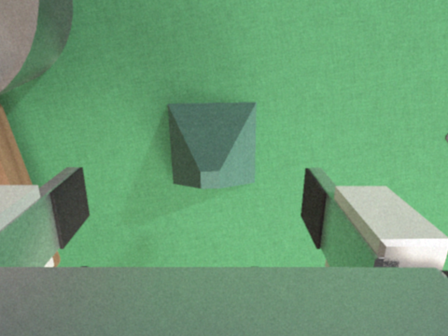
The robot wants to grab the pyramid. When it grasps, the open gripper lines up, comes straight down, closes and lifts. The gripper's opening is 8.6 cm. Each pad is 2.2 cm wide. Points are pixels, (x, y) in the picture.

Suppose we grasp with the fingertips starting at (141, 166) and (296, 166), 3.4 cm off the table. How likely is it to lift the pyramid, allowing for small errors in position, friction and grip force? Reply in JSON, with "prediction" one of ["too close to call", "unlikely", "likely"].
{"prediction": "too close to call"}
